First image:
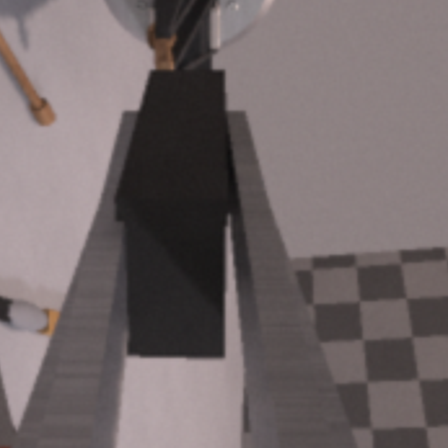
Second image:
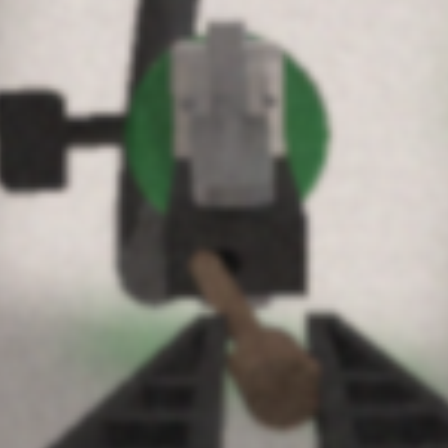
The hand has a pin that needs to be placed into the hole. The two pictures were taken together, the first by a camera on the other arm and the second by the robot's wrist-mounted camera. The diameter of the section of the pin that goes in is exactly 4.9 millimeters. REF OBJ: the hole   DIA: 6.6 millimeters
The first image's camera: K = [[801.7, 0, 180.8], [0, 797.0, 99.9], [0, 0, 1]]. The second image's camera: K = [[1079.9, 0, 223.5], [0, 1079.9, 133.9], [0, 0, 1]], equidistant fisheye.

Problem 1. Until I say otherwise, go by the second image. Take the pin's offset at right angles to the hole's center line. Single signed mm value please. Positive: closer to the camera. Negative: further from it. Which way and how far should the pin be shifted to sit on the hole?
-7.7
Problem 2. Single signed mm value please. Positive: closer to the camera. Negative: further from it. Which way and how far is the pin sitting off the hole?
7.7
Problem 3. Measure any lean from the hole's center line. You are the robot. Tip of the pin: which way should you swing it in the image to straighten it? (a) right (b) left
a
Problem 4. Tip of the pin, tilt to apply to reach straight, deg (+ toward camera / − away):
5°
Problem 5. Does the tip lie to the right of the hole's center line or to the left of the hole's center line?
left
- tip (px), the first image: (164, 68)
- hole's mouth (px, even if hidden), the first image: (191, 118)
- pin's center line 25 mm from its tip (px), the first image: (162, 53)
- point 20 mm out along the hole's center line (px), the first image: (194, 89)
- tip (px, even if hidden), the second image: (203, 265)
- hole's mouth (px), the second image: (224, 263)
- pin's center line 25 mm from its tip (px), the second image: (224, 298)
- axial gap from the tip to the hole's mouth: 26.4 mm
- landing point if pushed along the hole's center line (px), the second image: (205, 225)
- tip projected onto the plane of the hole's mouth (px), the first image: (156, 103)
